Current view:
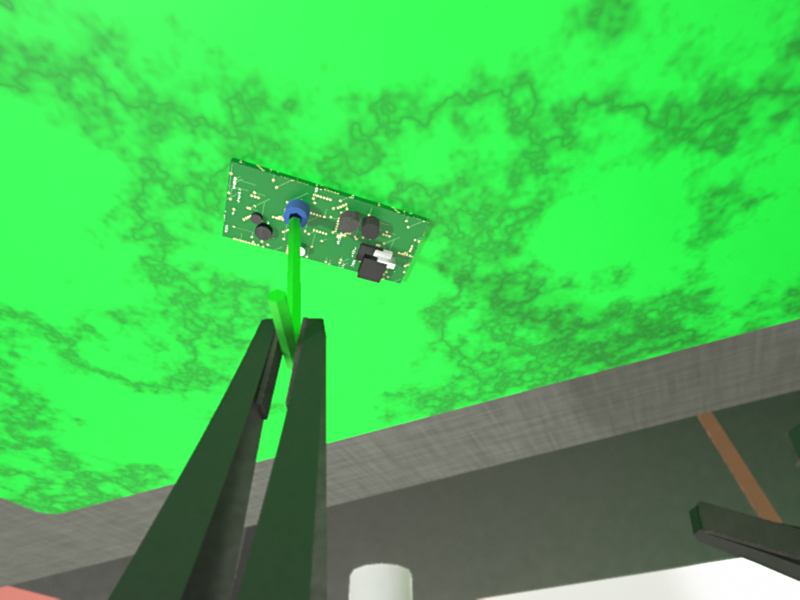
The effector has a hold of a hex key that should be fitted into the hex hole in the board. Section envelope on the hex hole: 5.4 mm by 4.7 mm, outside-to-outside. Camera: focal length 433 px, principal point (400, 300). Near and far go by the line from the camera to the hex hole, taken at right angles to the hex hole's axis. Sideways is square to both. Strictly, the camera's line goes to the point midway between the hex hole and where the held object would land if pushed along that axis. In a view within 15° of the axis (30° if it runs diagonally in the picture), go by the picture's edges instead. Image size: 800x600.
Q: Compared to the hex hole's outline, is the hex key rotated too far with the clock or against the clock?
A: against
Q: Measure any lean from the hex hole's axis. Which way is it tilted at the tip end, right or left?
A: left
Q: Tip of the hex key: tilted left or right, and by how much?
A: Left by 8.4°
